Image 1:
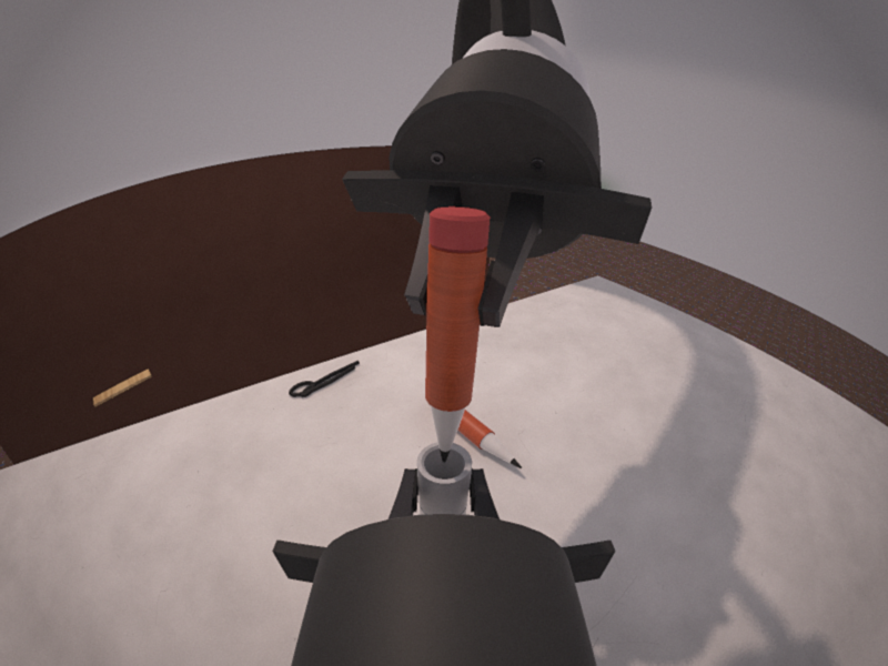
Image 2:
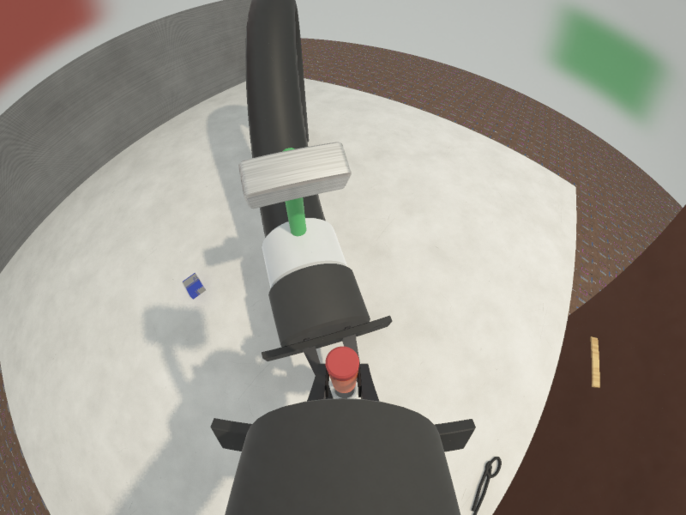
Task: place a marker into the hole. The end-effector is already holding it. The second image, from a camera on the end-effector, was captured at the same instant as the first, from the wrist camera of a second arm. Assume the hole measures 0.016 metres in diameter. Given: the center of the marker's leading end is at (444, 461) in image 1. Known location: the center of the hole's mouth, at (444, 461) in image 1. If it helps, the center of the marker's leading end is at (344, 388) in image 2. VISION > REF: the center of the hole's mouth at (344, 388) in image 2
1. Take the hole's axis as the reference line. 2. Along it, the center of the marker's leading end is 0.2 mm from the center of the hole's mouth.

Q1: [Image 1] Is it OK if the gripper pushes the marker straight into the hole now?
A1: Yes. It's lined up and straight, so guide it straight in.
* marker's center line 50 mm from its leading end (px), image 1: (451, 351)
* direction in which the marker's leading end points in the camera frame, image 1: [-0.04, 0.87, 0.49]
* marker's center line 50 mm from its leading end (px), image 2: (343, 377)
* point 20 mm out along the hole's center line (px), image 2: (344, 383)
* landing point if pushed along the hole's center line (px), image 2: (344, 388)
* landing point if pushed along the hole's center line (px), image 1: (444, 461)
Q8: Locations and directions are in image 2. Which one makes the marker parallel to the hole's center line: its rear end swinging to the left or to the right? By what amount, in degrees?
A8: right, 1°
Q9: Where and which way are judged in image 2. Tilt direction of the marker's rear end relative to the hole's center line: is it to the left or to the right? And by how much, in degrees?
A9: left, 1°
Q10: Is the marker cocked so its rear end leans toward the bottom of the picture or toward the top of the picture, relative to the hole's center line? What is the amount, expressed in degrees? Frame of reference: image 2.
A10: down, 1°
